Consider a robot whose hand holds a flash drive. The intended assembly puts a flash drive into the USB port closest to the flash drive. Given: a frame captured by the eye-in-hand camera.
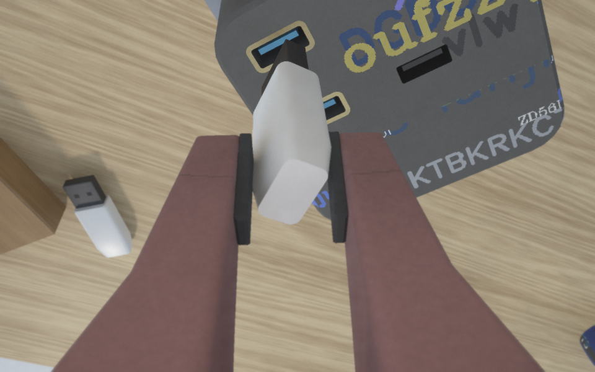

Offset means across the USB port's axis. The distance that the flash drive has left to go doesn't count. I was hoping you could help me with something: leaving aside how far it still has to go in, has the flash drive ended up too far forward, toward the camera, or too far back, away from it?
forward
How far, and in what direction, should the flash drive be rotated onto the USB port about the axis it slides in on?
36.2 degrees clockwise
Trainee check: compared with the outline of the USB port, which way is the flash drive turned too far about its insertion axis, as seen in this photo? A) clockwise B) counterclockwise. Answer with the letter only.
B
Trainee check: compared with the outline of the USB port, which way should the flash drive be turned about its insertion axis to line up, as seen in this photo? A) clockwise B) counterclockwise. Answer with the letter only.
A
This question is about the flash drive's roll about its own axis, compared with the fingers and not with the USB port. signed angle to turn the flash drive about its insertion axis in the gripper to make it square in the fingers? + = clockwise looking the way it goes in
-26.9°
